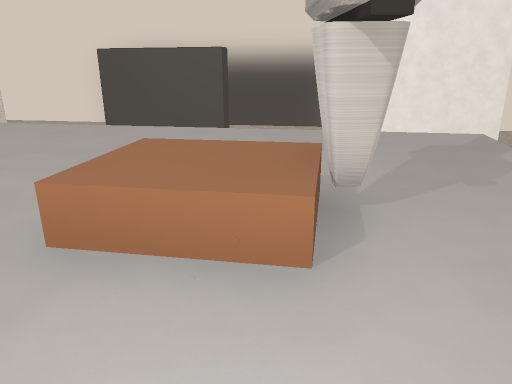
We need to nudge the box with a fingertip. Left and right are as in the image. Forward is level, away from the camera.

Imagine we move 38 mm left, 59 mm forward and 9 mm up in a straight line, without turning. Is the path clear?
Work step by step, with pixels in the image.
Path of the gripper's tip: (346, 185) to (279, 150)
Height above the table: 17 mm to 27 mm
After 6 mm, a finger hits the box at (320, 153).
Answer: No.
